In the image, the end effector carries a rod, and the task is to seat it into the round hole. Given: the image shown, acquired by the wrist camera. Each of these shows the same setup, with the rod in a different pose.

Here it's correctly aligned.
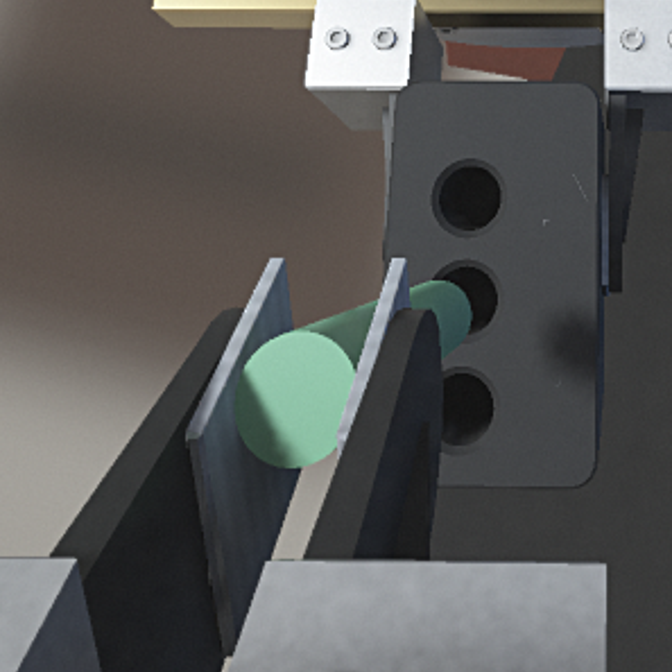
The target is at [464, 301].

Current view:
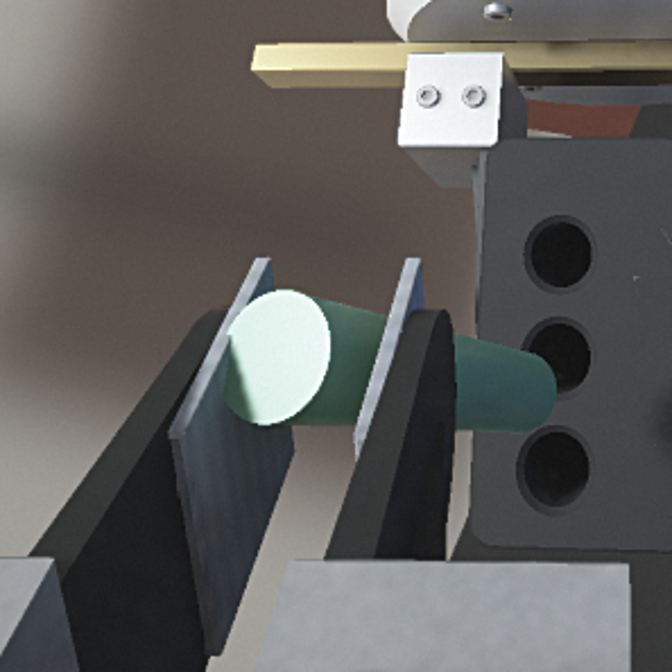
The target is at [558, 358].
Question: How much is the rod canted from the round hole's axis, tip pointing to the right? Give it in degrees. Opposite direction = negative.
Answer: 8.9
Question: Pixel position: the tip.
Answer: [521, 391]
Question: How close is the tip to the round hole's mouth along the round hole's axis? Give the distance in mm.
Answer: Unclear when looking along the axis: roughly 16 to 33 mm. A look from the side would settle it.

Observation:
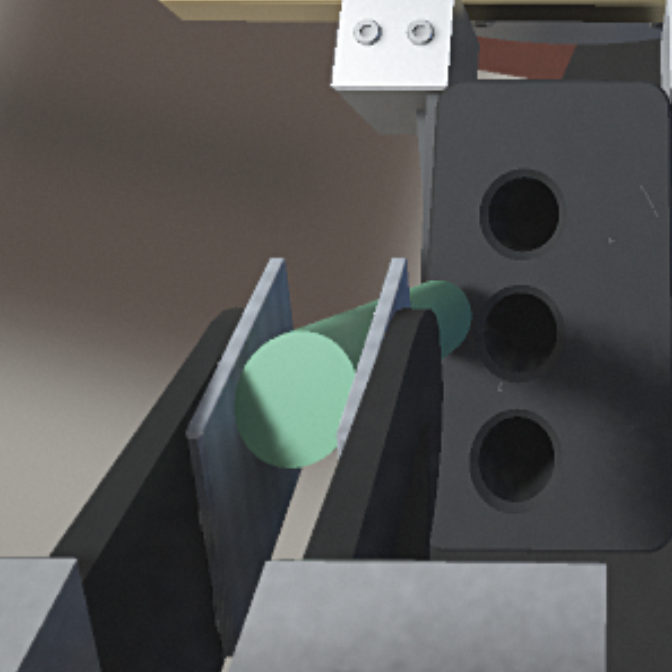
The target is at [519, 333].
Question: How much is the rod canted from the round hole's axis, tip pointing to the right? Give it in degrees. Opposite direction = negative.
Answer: 0.0
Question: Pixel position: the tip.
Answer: [436, 317]
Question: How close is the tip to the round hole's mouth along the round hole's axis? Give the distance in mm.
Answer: Unclear when looking along the axis: roughly 0 to 7 mm. A look from the side would settle it.

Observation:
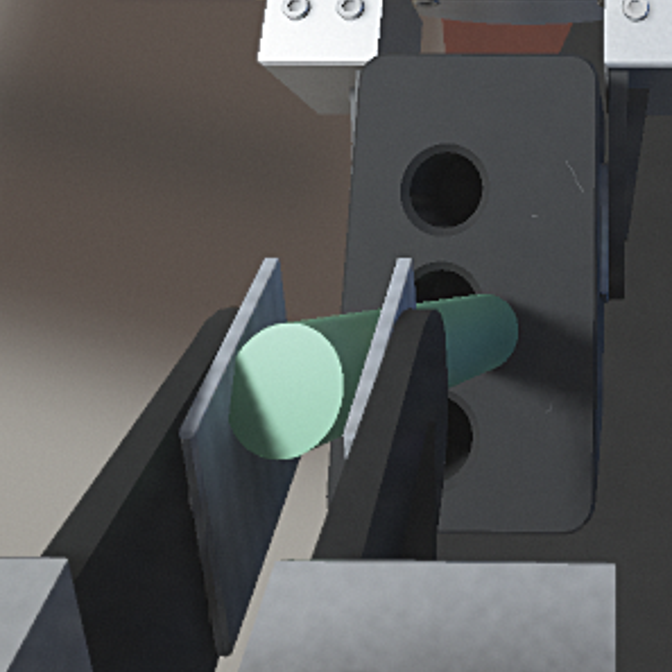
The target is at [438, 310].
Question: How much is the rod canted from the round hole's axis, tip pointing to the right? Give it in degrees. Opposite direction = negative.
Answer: 6.8
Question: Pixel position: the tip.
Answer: [483, 331]
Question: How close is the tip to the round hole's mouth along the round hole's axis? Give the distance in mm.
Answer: Unclear when looking along the axis: roughly 0 to 3 mm. A look from the side would settle it.
